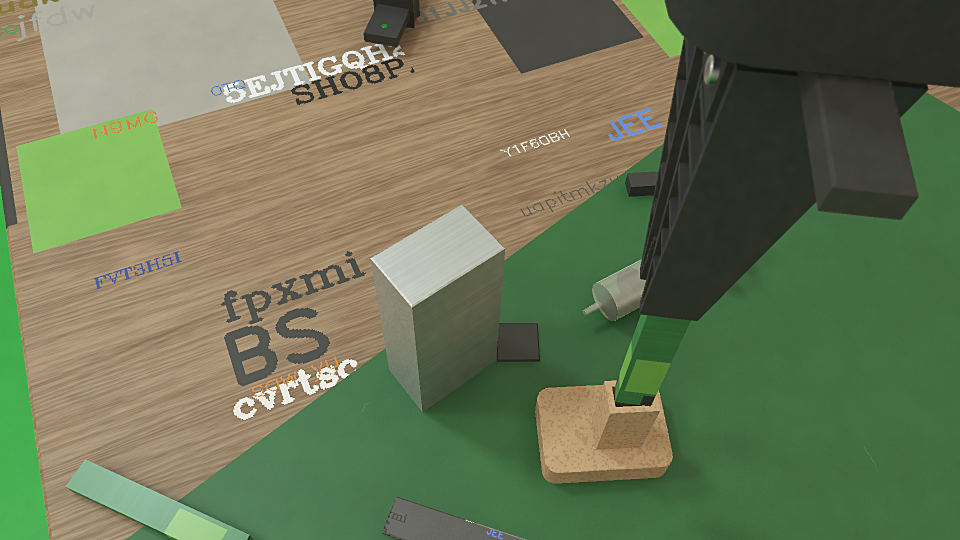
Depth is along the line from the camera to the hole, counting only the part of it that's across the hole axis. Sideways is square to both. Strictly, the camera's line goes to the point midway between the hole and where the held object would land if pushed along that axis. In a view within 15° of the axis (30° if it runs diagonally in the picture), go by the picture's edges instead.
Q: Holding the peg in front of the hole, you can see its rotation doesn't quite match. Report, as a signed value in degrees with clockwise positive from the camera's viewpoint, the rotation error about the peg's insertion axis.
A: +10.9 degrees
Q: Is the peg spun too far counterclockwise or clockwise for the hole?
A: Clockwise
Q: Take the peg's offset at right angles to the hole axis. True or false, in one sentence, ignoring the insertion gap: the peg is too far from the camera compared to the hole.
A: False, it is not too far from the camera.
